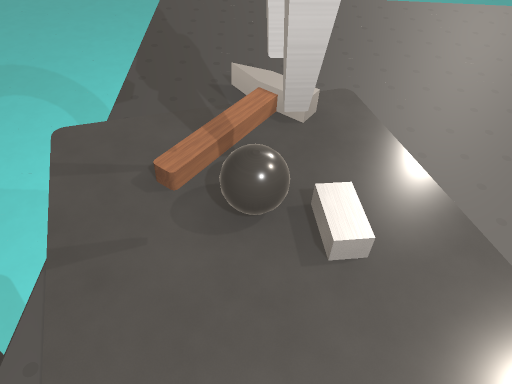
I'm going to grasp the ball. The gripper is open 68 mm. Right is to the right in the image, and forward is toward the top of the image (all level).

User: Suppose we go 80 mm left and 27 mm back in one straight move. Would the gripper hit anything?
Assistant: No
